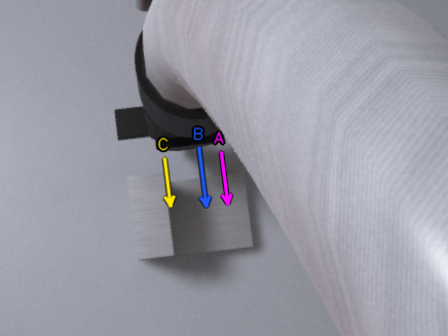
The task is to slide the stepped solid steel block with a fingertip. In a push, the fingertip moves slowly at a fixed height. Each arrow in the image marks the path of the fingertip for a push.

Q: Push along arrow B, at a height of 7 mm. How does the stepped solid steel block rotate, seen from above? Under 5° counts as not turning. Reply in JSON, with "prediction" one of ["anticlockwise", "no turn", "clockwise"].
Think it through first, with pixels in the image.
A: The push goes from [199, 148] to [206, 205].
In the image, it goes mostly down.
The center of mass is at [172, 217].
The push's line passes right of the center of mass.
Pushing down, right of the center of mass, turns it clockwise.
Answer: {"prediction": "clockwise"}
